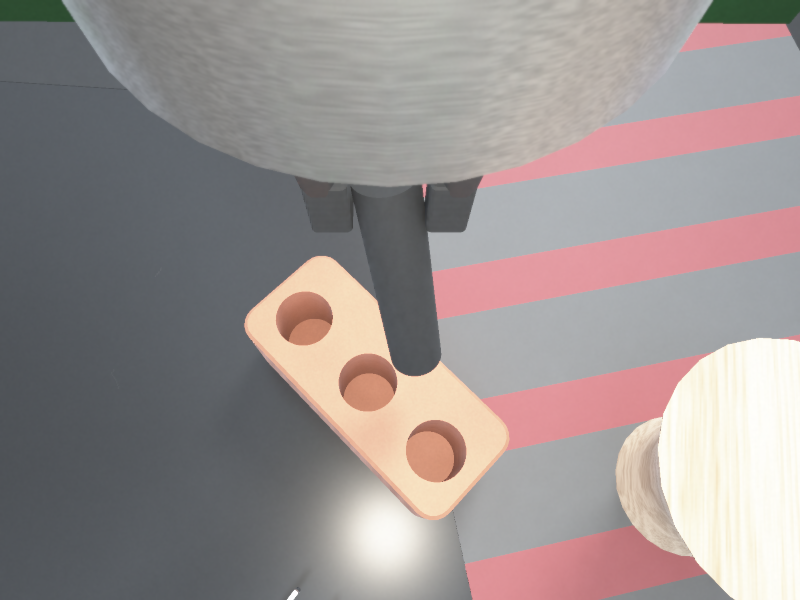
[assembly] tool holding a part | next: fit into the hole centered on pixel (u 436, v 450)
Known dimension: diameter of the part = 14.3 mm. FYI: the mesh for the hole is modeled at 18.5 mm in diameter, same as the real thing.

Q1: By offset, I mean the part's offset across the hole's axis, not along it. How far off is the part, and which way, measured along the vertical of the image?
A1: 24 mm toward the top
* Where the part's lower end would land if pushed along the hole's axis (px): [411, 371]
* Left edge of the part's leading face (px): [390, 356]
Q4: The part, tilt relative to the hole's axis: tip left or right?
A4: Right
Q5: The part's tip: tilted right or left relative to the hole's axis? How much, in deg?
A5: Right, 9°
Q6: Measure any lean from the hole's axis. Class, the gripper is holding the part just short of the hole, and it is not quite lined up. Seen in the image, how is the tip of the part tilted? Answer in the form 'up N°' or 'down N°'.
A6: down 19°
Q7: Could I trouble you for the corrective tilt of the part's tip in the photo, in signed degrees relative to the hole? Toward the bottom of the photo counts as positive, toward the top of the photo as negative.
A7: -19°
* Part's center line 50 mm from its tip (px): [394, 228]
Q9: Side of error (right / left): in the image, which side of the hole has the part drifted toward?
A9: Left
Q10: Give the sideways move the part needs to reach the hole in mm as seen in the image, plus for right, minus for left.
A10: +7 mm
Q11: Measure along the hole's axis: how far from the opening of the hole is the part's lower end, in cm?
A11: Can't tell exactly from nearly end-on: roughly 1 to 3 cm. A look from the side would help.
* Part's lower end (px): [415, 354]
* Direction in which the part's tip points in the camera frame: [0.12, 0.62, 0.77]
